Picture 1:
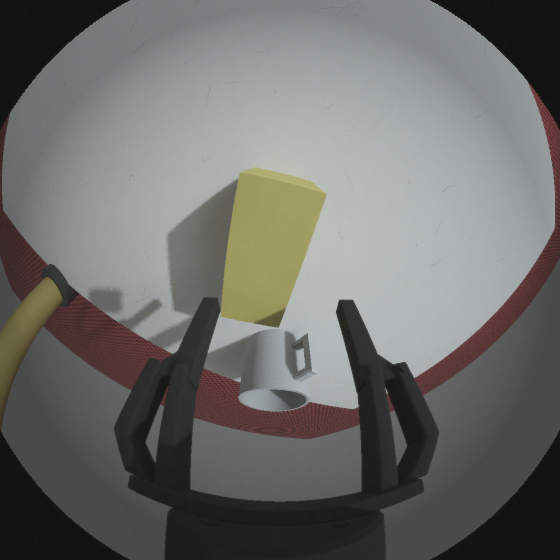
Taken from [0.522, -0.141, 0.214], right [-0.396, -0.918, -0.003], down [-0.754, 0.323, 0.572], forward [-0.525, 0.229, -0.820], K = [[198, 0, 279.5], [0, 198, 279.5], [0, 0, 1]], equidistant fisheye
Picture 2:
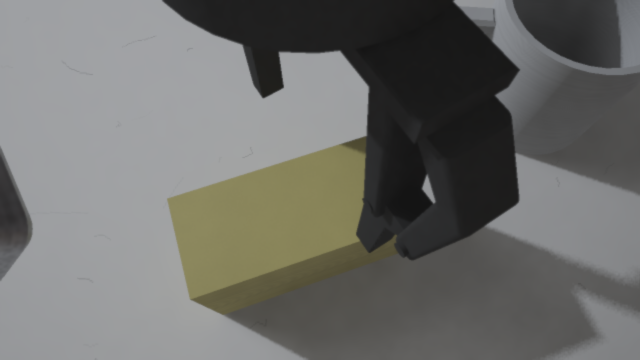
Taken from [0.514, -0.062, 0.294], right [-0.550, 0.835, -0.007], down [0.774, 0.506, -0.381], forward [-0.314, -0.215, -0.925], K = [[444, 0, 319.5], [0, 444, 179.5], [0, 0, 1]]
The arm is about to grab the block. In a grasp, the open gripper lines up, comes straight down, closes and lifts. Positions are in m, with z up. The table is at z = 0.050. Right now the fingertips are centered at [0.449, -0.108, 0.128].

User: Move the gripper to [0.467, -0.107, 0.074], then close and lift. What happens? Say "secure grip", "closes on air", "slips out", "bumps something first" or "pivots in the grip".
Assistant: secure grip

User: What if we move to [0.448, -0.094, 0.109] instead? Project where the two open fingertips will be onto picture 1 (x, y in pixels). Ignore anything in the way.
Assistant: [210, 292] and [312, 294]

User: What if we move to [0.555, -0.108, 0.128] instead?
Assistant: [121, 149] and [262, 120]

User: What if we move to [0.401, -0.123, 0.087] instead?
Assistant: [275, 306] and [354, 306]

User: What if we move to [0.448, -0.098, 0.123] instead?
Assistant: [210, 305] and [321, 307]
